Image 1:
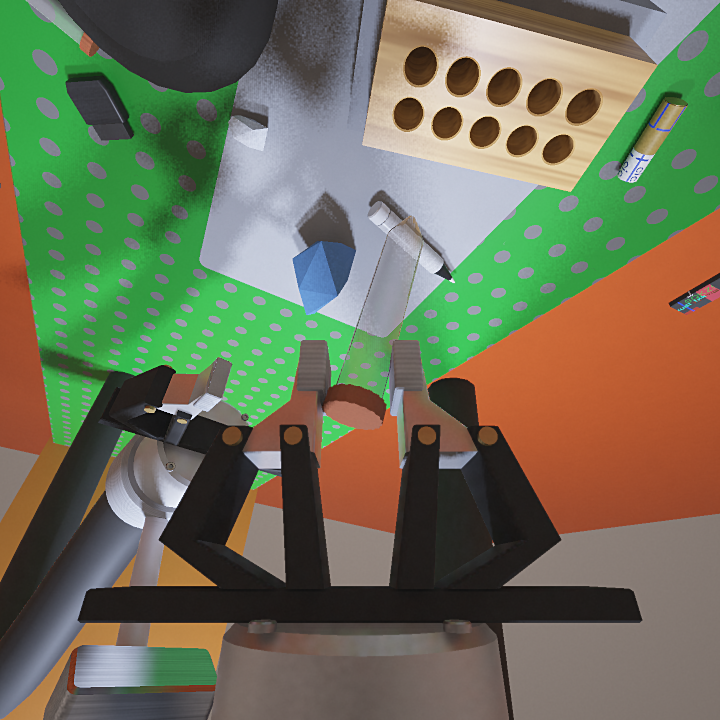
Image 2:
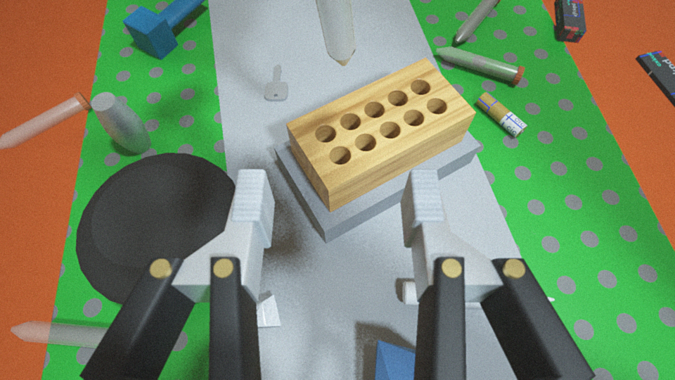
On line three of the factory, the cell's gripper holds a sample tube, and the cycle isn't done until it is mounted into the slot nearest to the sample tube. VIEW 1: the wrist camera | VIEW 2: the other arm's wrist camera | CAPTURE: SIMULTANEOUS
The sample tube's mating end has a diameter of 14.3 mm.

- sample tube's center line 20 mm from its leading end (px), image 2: x=339, y=37
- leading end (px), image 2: x=343, y=63
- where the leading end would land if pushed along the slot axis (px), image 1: x=411, y=117
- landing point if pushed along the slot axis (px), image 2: x=343, y=154
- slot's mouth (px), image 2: x=340, y=154
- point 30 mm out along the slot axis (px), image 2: x=339, y=130
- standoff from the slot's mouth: 90.1 mm
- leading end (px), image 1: x=411, y=219
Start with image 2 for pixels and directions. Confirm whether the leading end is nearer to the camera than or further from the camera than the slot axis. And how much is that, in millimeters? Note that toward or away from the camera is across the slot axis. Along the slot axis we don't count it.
0.3 mm further
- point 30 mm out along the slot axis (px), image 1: x=407, y=142
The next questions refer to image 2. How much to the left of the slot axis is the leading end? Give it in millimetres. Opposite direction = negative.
-2.3
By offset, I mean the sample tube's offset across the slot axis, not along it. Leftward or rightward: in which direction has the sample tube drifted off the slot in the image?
Rightward
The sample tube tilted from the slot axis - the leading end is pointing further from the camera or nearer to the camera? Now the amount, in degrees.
9.5 degrees further
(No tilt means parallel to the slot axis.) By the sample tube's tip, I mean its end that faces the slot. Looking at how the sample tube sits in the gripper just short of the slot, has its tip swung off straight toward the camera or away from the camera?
Its tip has swung 9.5° away from the camera.
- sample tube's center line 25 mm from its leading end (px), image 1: x=398, y=263
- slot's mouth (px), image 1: x=408, y=114
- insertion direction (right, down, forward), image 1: [0.08, -0.82, 0.57]
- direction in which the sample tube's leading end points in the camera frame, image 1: [0.26, -0.82, 0.50]
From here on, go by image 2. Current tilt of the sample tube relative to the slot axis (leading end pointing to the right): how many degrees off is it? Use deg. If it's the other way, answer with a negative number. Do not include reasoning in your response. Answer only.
5.8
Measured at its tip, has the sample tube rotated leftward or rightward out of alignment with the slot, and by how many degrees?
Rightward, 5.8°
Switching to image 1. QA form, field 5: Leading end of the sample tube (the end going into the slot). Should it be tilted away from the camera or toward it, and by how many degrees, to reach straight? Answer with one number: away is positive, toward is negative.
2.4°
